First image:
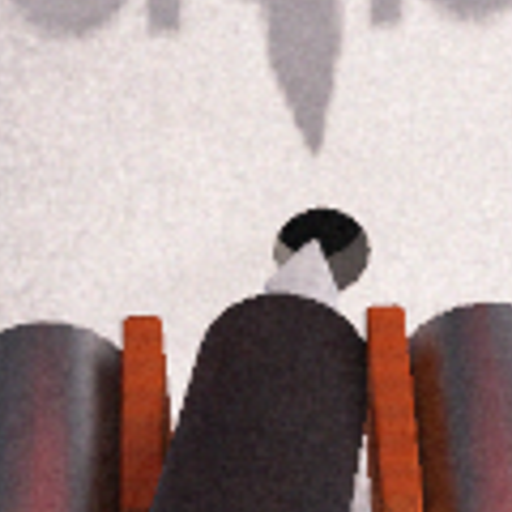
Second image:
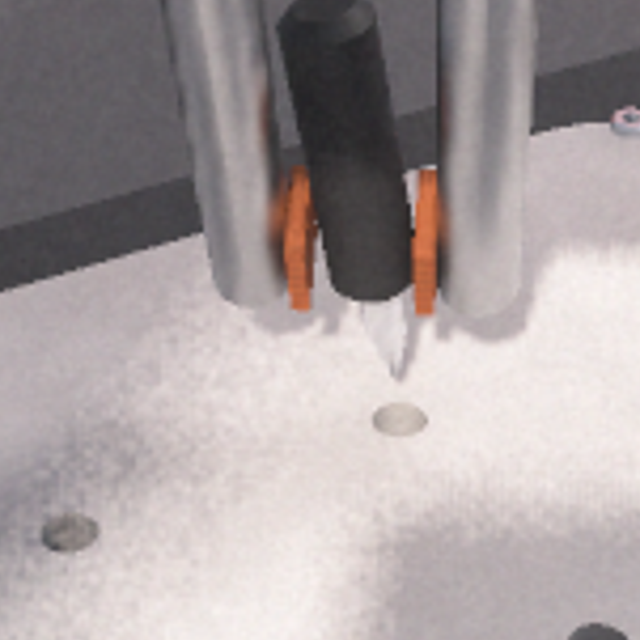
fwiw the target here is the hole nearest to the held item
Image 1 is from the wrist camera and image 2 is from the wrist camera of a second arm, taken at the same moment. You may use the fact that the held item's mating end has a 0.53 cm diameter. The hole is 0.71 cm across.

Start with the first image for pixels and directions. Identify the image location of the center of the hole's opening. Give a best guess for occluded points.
(321, 252)

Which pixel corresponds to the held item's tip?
(313, 244)

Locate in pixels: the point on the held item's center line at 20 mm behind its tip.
(278, 394)

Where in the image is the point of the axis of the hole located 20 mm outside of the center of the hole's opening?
(335, 380)

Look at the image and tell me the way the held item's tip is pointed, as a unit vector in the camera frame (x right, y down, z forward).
[0.11, -0.49, 0.86]

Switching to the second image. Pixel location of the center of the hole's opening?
(399, 419)

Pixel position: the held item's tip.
(395, 376)

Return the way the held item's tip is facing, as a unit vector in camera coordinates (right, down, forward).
[0.19, 0.77, 0.61]

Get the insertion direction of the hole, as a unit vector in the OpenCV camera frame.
[0.03, 0.81, 0.59]

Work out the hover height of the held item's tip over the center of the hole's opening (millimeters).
4.8 mm

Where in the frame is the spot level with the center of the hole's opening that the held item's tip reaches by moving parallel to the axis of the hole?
(395, 405)

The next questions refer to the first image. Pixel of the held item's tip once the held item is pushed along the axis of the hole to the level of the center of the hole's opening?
(310, 217)

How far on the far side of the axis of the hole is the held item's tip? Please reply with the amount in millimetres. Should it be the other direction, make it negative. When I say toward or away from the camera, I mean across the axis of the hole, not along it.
-2.9

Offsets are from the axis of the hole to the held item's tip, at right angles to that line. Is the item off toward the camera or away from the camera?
toward the camera

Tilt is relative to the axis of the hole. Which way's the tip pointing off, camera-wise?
Toward the camera.

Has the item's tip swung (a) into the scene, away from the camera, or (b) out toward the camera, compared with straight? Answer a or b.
b

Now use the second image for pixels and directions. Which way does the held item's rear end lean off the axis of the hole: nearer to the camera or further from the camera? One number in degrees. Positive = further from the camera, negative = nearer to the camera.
-3
